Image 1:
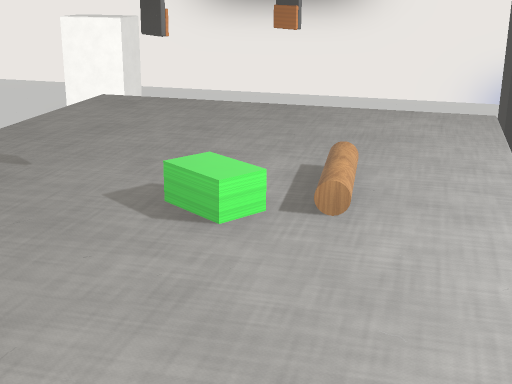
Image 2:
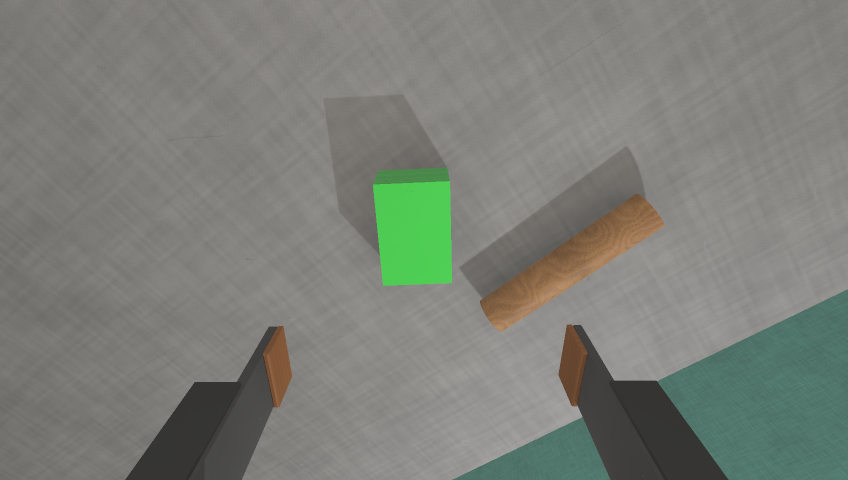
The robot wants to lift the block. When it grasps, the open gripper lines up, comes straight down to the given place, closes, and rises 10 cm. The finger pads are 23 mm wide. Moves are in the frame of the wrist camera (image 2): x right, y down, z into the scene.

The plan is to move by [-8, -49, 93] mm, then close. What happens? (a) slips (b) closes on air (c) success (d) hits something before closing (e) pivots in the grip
c

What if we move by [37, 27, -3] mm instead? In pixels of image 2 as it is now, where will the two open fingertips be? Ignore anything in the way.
[387, 428] and [666, 427]

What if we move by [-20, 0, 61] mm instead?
[290, 318] and [483, 317]

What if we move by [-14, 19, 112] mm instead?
[324, 332] and [480, 331]

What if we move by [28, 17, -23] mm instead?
[354, 425] and [678, 424]
